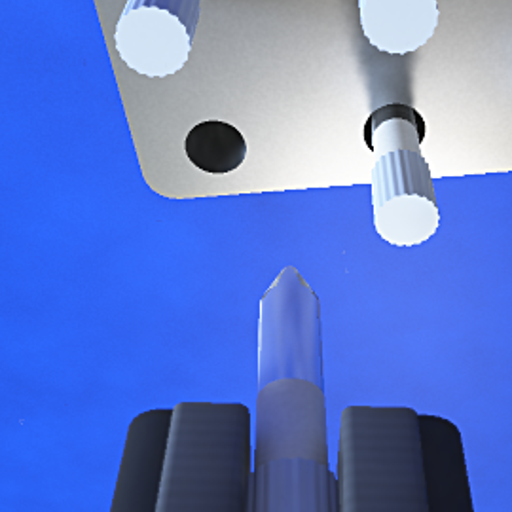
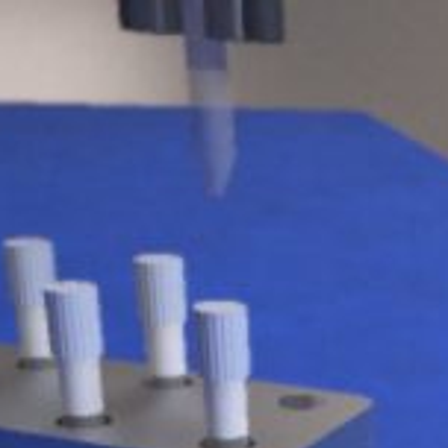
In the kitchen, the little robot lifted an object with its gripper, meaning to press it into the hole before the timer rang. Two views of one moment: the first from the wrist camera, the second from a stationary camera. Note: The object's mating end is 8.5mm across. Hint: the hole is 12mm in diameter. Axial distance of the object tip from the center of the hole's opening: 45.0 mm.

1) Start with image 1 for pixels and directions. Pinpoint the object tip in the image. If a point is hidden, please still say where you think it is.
[289, 271]

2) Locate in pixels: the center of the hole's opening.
[215, 147]

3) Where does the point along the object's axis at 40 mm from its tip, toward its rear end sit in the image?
[291, 503]

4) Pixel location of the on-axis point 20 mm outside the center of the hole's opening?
[205, 207]

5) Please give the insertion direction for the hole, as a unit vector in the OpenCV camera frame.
[0.01, -0.64, 0.77]

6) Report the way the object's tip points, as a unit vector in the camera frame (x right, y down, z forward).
[-0.02, -0.64, 0.76]

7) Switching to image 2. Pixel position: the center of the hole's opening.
[300, 402]

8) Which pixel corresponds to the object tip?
[217, 195]

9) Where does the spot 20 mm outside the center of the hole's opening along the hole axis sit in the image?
[297, 315]

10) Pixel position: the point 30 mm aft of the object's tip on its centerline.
[205, 43]

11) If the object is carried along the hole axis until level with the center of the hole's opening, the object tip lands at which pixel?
[228, 397]

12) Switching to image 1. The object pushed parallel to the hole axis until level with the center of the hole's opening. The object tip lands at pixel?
[295, 119]

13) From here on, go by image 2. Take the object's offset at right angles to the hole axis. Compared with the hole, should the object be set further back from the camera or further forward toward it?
Further forward

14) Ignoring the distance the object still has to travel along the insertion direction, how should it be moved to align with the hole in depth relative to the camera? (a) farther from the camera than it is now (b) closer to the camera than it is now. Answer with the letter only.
b

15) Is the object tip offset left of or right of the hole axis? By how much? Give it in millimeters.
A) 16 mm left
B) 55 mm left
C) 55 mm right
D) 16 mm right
A

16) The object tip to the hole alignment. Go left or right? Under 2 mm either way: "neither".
Right
